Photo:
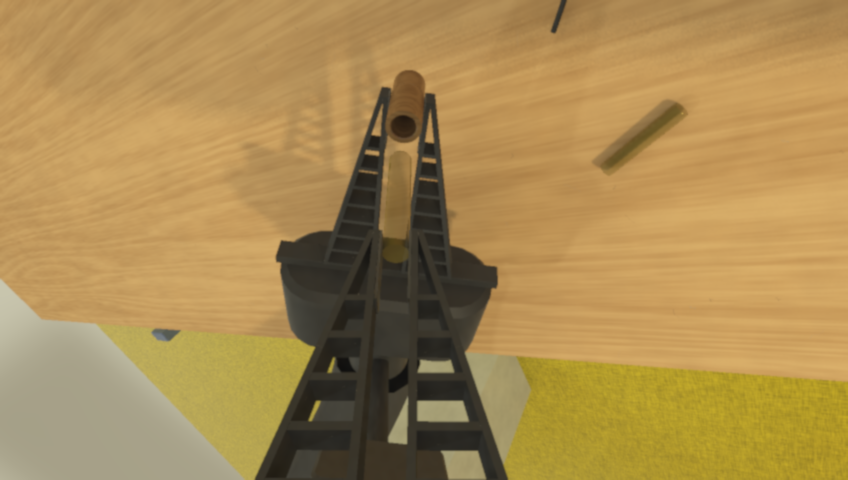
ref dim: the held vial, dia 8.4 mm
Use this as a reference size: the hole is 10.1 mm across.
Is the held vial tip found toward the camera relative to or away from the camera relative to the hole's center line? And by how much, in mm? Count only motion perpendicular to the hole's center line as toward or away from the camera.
6.9 mm away

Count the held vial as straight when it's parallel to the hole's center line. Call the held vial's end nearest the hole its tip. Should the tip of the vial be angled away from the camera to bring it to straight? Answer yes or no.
yes

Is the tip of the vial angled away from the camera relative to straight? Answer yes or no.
no

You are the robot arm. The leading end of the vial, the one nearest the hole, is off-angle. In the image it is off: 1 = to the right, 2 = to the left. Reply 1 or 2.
2
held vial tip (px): (400, 158)
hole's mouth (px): (403, 127)
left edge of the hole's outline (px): (390, 125)
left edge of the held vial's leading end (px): (390, 157)
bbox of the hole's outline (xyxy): [390, 115, 416, 138]
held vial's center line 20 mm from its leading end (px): (398, 193)
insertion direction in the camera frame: [0.05, -0.68, 0.73]
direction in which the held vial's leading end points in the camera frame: [0.01, -0.72, 0.70]
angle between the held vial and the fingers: 0°
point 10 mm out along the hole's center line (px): (401, 141)
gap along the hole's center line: 11.4 mm
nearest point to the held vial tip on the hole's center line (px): (401, 143)
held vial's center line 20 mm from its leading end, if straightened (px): (396, 190)
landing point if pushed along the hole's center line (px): (402, 142)
